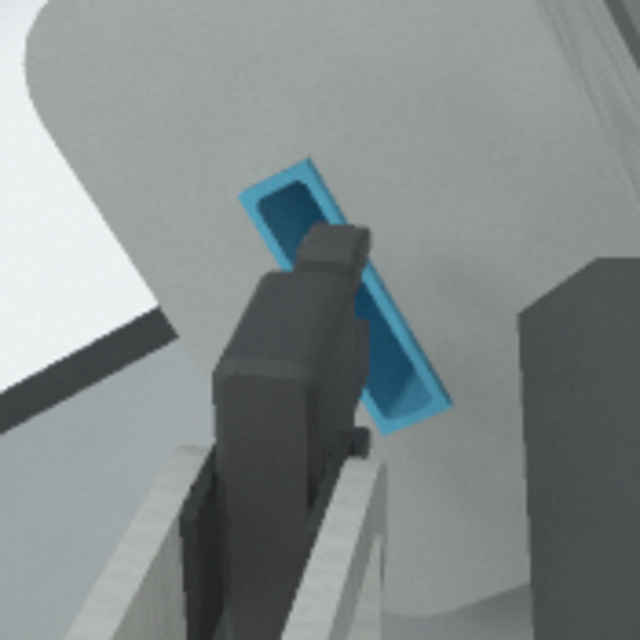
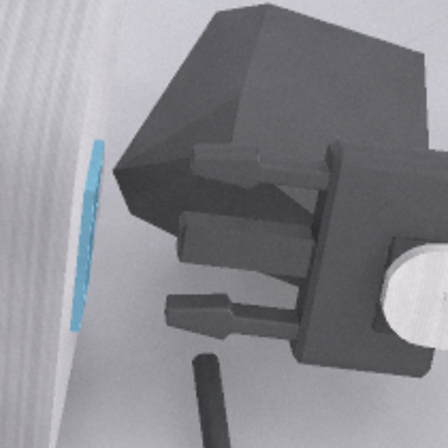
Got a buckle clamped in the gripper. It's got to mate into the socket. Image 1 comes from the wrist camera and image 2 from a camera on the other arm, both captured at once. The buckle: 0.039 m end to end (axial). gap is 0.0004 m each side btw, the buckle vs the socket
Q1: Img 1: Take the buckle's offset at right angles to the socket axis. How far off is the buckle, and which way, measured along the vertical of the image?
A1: 2 mm toward the top
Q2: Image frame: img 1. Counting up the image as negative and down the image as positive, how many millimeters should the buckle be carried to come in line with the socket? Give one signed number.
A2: +2 mm
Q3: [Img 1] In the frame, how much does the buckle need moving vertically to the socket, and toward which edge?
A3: 2 mm, toward the bottom edge
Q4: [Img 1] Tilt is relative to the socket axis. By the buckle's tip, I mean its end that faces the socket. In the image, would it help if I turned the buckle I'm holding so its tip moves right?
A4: Yes
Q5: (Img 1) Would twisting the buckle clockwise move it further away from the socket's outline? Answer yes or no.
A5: Yes
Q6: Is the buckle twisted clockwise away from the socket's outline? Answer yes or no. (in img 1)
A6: Yes
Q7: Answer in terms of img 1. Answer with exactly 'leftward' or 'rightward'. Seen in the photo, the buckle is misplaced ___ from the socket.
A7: rightward
